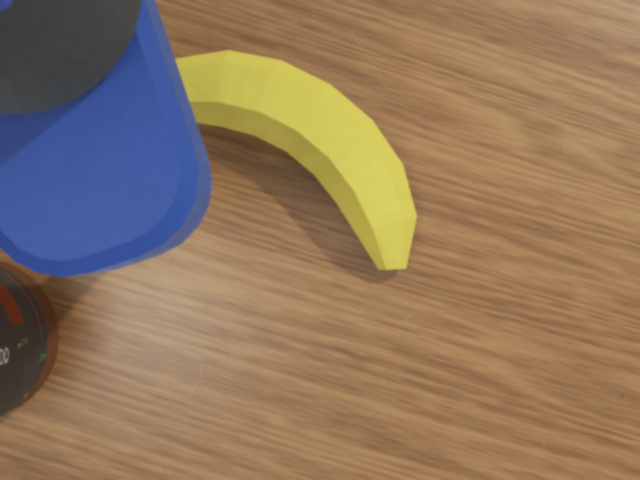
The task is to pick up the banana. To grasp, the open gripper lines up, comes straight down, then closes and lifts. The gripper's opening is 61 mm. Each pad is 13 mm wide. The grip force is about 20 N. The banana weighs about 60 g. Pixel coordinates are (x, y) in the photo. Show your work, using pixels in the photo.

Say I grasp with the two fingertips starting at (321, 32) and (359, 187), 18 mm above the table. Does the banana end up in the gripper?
Way in: a finger hits the banana at (352, 188).
Answer: No.
